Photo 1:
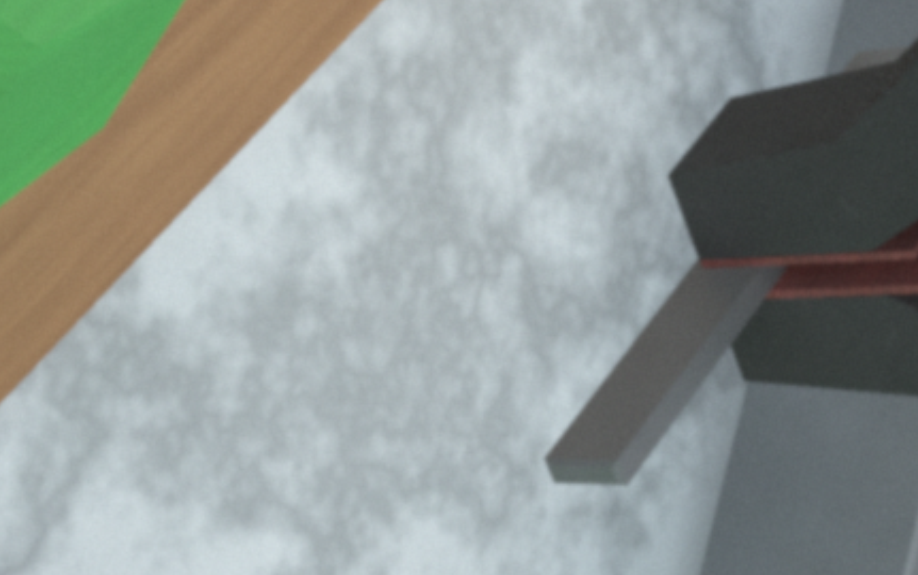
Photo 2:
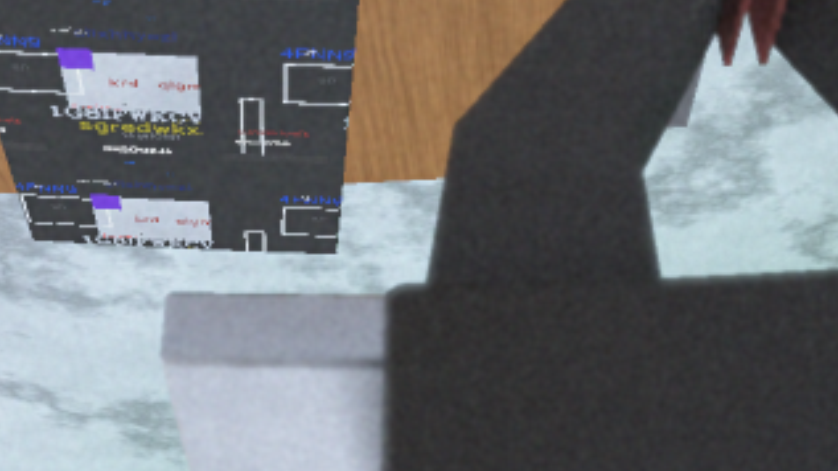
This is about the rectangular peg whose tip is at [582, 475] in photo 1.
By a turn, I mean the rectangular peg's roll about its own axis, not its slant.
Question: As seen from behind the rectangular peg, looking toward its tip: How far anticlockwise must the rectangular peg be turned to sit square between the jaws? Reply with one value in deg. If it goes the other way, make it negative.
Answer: 0
